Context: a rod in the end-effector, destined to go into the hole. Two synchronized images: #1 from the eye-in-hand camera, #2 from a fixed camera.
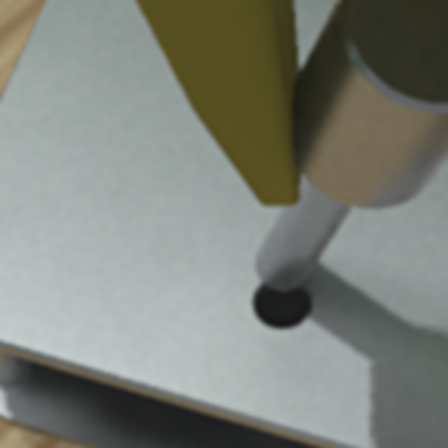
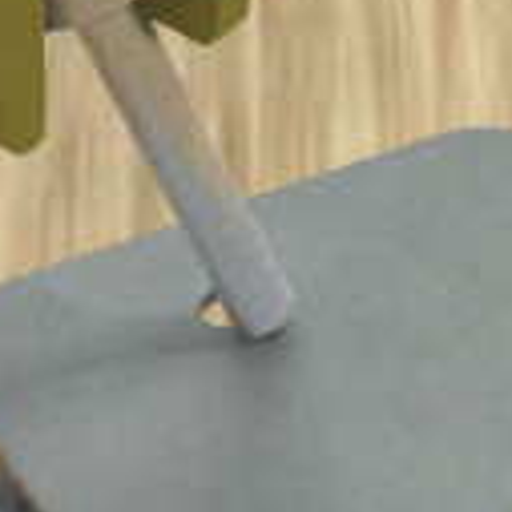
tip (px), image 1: (282, 264)
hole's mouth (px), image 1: (282, 302)
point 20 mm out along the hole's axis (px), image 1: (268, 188)
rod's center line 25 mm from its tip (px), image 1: (341, 168)
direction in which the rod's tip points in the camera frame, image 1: [-0.25, 0.17, 0.95]
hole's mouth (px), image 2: (232, 304)
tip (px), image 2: (263, 312)
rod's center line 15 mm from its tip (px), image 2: (187, 168)
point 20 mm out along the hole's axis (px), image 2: (211, 87)
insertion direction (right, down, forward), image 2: [0.00, 0.73, 0.68]
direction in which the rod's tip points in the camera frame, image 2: [0.30, 0.64, 0.71]
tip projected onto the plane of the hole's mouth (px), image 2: (264, 322)
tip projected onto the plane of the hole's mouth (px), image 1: (283, 268)
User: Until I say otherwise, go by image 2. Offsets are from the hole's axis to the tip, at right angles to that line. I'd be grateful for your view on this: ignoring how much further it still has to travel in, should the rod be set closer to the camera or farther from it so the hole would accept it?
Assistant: farther
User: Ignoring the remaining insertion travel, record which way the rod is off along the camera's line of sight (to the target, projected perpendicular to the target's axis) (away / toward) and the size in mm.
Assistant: Toward, 2.5 mm
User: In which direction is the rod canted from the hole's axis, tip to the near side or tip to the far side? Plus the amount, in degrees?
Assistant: far side, 2 deg
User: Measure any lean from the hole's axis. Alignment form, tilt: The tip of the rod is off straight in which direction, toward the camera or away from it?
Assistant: The tip is off straight by 2° away from the camera.
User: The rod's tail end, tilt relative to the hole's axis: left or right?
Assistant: left
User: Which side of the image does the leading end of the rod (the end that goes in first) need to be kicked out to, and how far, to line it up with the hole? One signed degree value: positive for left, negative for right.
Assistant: 18°
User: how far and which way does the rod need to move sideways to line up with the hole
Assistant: 2.3 mm left
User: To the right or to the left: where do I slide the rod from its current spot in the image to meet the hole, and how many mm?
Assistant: To the left, 2.3 mm
